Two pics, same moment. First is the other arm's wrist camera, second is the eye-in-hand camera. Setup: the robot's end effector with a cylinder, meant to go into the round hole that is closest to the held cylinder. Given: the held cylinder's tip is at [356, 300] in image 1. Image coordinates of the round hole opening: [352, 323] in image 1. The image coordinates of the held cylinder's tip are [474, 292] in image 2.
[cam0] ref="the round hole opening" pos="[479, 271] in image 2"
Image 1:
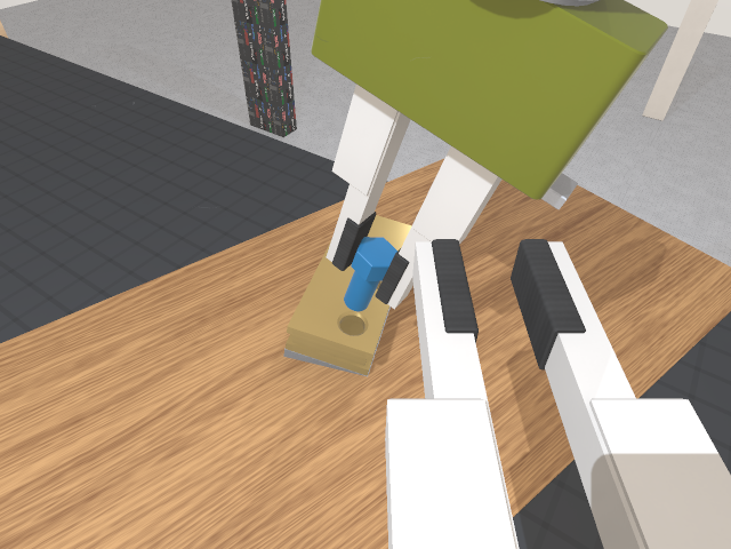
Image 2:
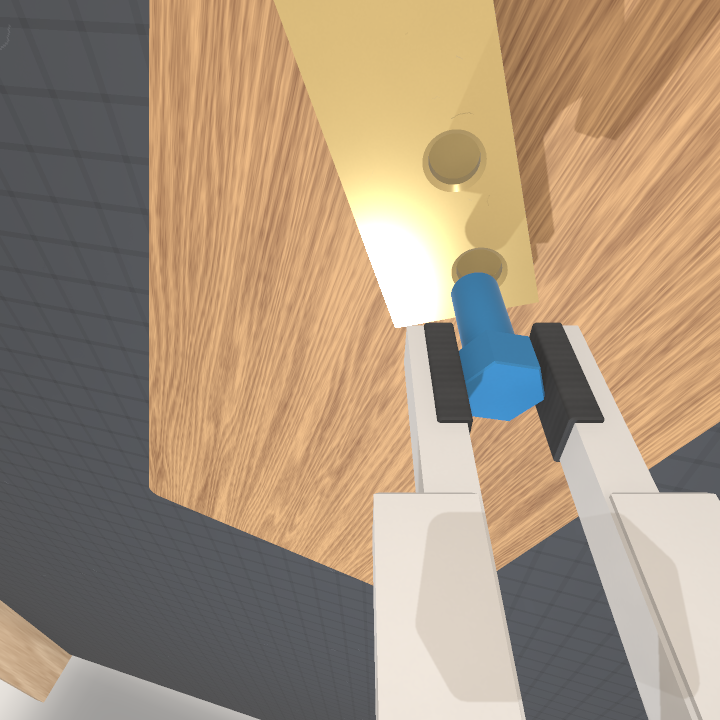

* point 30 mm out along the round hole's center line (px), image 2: [481, 321]
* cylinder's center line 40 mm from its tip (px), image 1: [374, 260]
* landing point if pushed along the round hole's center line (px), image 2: [473, 264]
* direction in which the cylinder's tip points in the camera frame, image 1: [-0.27, 0.61, 0.74]
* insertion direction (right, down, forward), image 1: [-0.16, 0.69, 0.71]
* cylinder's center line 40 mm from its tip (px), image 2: [497, 373]
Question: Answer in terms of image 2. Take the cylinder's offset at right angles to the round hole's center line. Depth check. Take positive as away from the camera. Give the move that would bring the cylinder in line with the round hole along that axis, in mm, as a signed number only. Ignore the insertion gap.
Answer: +3.4
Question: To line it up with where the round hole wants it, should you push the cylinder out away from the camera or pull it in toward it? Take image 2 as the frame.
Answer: Push out
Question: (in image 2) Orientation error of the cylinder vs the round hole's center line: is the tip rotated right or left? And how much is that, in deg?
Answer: left, 8 degrees
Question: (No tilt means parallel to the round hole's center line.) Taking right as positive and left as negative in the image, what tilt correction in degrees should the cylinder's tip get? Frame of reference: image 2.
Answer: 8°
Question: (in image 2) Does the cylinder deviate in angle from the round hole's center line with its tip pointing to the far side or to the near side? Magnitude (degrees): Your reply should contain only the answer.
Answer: near side, 1 degree
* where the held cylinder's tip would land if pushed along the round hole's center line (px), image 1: [352, 318]
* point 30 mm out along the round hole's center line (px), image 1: [359, 292]
